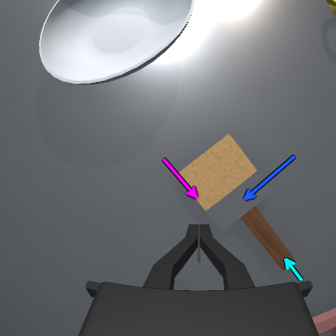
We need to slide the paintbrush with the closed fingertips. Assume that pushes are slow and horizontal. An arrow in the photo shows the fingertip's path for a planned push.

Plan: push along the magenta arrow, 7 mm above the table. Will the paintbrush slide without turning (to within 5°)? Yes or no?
No
